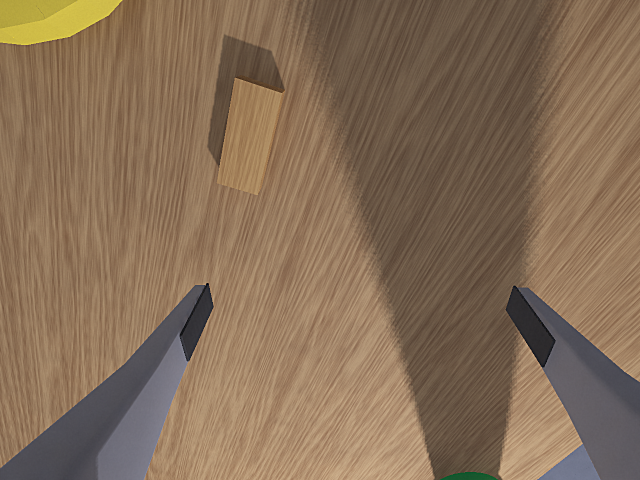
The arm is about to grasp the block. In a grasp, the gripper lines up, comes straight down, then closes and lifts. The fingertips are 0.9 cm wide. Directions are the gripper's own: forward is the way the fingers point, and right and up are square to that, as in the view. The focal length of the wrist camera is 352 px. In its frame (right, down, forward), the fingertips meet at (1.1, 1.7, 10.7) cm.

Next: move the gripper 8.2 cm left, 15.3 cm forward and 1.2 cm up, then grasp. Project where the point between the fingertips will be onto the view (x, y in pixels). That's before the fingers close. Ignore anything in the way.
(223, 136)

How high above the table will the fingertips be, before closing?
0.7 cm

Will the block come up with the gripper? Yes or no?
Yes

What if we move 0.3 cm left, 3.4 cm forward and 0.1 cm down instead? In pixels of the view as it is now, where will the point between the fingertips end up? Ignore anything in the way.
(345, 242)

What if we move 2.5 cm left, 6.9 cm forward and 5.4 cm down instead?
(301, 294)
